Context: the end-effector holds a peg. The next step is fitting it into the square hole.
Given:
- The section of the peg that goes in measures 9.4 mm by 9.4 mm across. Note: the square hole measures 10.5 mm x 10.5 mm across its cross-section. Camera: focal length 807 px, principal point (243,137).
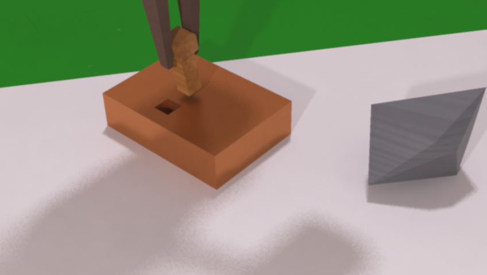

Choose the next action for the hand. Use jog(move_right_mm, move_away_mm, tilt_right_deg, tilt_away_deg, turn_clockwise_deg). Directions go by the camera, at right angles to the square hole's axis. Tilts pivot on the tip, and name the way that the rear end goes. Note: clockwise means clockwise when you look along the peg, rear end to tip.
jog(-12.4, -10.2, 7, 6, -3)
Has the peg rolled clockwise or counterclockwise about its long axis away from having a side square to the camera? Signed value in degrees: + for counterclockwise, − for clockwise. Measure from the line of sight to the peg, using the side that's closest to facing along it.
+35
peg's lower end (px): (189,88)
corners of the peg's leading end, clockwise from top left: (177,89), (190,80), (201,86), (189,96)
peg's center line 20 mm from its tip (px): (183,59)
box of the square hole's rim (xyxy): [154, 98, 181, 115]
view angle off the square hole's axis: 54°
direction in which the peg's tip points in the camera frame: [0.13, 0.70, 0.70]
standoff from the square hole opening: 3.7 mm
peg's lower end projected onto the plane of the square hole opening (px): (190,93)
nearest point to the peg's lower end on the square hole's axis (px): (167,101)
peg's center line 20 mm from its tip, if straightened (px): (187,57)
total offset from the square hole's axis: 16.1 mm
